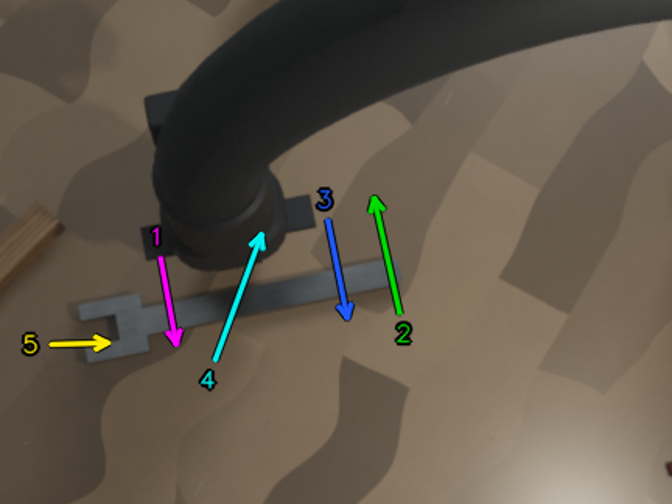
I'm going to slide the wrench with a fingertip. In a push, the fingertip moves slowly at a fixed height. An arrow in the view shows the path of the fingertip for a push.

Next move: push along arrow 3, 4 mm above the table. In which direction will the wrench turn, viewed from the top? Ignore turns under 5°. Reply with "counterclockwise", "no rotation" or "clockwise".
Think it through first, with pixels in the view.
The push goes from [327, 220] to [347, 317].
In the view, it goes mostly down.
The center of mass is at [228, 306].
The push's line passes right of the center of mass.
Pushing down, right of the center of mass, turns it clockwise.
Answer: clockwise
